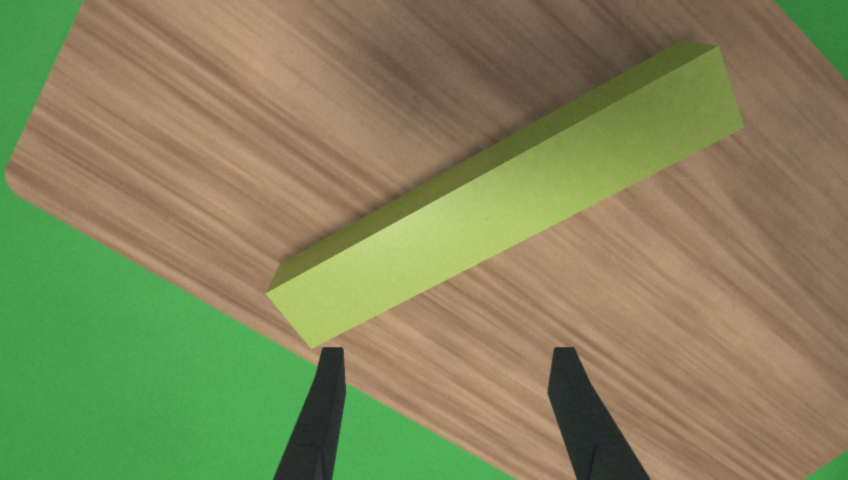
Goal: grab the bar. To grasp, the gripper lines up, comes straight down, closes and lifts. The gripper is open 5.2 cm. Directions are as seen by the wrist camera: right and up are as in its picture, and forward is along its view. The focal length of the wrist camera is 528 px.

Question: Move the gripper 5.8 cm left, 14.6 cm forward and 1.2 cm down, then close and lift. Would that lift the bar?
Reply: No.

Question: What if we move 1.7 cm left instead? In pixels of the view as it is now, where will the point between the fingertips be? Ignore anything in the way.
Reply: [379, 370]

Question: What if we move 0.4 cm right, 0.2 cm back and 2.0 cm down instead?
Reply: [463, 452]
